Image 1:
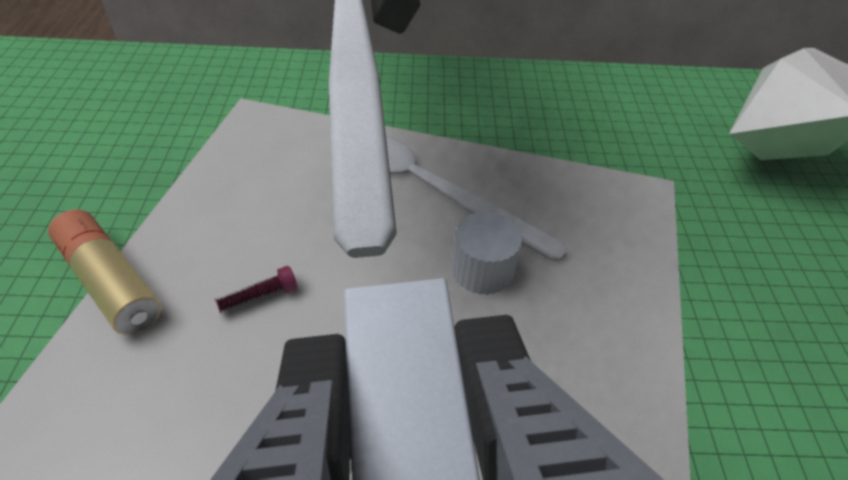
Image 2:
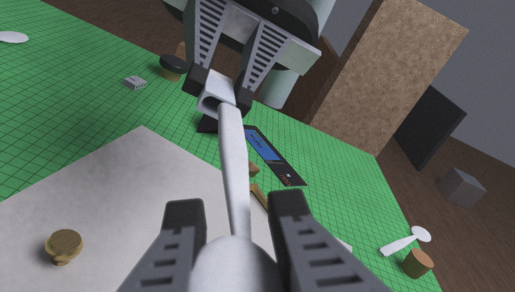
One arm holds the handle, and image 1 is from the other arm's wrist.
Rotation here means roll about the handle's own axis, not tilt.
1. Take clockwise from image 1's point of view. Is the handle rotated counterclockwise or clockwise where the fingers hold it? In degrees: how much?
counterclockwise, 30°
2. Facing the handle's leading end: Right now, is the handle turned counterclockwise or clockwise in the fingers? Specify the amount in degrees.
counterclockwise, 30°
